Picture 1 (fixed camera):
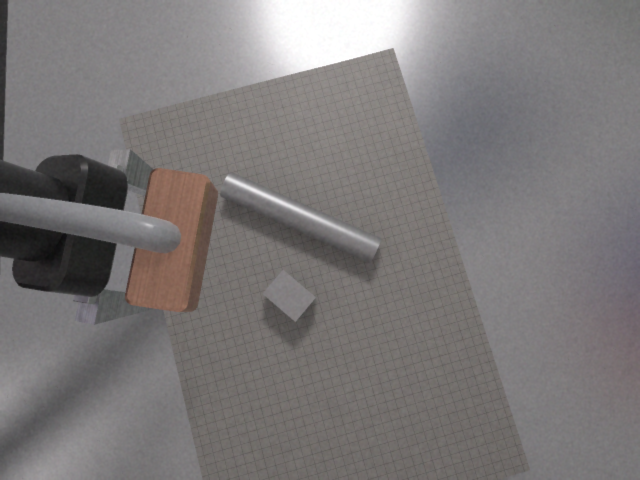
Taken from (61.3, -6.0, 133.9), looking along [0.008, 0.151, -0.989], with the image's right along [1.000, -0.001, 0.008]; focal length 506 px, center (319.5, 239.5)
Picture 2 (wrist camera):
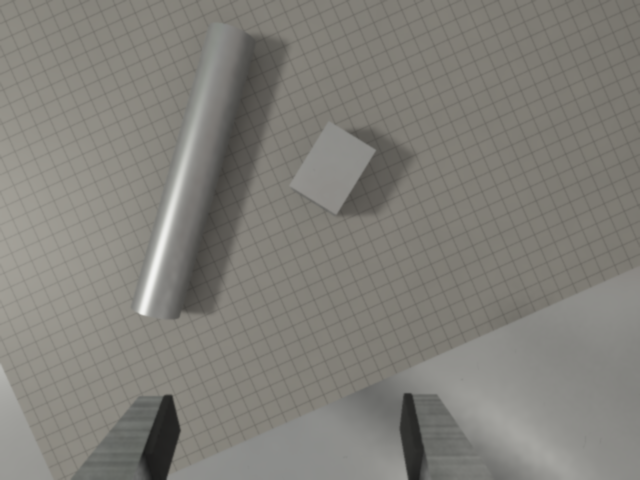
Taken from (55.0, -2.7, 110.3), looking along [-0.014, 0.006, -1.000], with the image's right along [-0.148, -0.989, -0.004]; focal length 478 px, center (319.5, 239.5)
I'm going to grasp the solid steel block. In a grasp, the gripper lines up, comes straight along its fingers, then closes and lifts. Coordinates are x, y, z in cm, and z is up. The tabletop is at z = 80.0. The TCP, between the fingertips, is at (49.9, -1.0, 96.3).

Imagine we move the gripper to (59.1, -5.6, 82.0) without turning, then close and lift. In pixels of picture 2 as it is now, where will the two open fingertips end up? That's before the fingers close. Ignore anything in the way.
(303, 157) and (415, 156)

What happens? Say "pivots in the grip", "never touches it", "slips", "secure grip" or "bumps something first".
bumps something first

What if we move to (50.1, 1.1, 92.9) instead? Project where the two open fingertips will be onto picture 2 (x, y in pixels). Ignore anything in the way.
(148, 381) and (328, 379)

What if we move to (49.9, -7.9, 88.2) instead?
(378, 324) and (520, 323)

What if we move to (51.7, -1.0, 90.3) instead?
(214, 317) and (371, 316)

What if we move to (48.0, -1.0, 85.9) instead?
(244, 373) and (372, 372)

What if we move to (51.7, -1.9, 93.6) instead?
(219, 328) and (407, 326)

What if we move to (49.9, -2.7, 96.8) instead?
(231, 410) and (464, 408)

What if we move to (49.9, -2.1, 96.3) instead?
(215, 406) and (439, 405)
